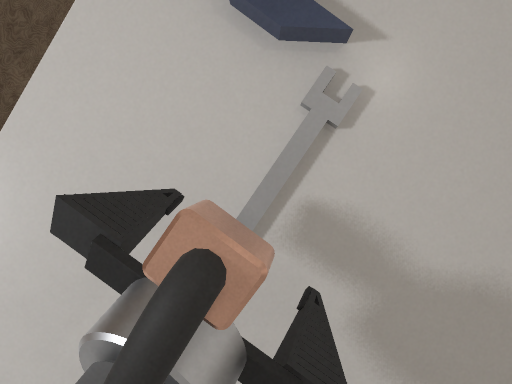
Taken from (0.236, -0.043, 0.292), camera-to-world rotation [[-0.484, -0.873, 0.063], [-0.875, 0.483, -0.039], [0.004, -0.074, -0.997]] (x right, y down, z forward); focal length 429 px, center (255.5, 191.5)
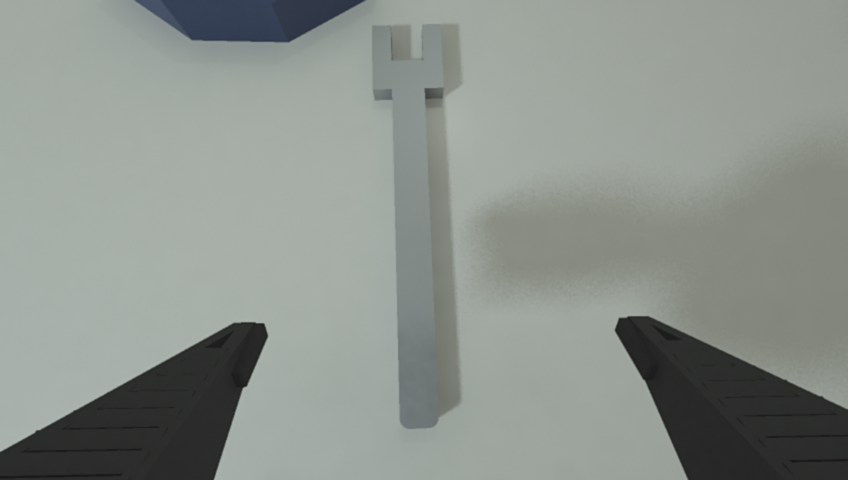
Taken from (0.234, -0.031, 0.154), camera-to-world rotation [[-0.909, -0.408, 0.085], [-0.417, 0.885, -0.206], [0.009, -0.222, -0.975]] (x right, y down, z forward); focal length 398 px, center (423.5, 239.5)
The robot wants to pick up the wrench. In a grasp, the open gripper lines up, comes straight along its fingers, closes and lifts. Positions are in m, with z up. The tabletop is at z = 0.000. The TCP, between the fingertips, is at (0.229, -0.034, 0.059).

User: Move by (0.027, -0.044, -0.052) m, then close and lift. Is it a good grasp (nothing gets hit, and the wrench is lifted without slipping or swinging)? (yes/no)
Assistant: yes
